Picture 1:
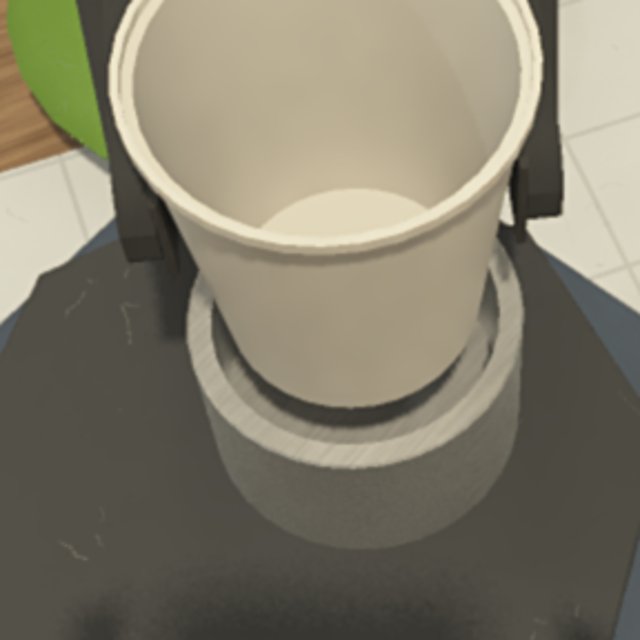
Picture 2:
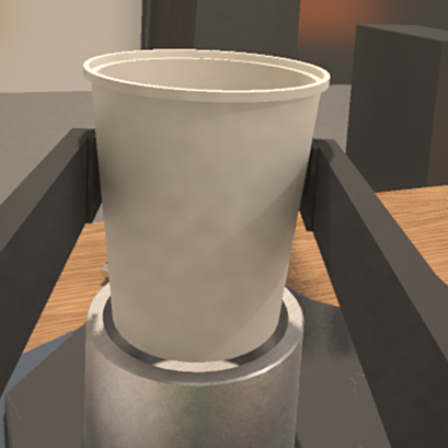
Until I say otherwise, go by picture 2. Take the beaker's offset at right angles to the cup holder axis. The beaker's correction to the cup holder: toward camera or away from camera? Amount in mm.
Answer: Away from camera, 3 mm.
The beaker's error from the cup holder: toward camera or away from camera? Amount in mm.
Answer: Toward camera, 3 mm.
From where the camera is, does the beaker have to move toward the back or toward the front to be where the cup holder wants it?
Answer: back
